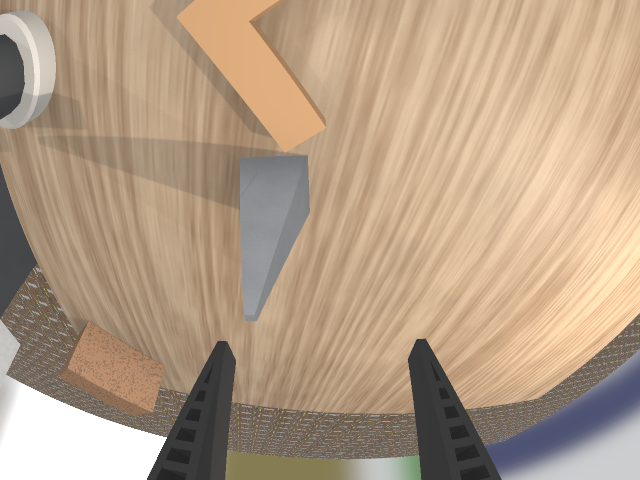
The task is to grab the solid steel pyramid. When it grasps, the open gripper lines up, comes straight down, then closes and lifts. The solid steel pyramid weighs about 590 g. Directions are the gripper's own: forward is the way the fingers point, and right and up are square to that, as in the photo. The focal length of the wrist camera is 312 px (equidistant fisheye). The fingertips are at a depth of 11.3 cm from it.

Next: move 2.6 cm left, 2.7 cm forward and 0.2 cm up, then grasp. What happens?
It's held firmly, and lifts cleanly.

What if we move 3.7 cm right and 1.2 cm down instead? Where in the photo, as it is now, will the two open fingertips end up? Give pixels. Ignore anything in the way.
[328, 368] and [483, 355]

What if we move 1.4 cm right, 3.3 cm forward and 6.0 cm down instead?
[286, 354] and [402, 351]

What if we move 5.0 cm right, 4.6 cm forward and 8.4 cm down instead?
[343, 355] and [441, 348]

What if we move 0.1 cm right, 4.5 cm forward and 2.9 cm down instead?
[259, 307] and [386, 305]
